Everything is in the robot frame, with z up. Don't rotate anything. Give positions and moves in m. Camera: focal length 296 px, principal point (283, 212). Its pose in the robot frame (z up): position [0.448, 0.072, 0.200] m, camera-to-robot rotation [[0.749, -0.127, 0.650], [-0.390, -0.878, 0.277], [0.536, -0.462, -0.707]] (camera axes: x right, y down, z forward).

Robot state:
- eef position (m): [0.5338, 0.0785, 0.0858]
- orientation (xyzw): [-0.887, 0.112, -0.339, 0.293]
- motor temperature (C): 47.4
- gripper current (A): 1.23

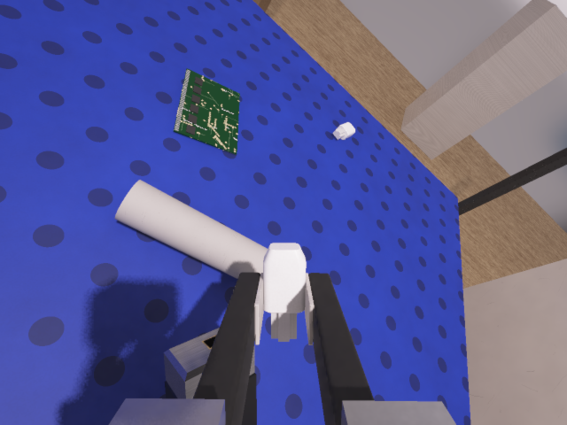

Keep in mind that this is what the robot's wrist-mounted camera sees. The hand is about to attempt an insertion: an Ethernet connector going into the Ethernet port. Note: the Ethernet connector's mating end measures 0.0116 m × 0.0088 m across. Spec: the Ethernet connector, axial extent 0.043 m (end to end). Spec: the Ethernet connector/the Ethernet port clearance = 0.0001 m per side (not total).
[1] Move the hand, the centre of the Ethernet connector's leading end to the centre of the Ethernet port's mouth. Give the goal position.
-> [0.5133, 0.0885, 0.0605]
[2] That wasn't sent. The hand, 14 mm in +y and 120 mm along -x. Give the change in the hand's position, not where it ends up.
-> [-0.1200, 0.0140, 0.0000]
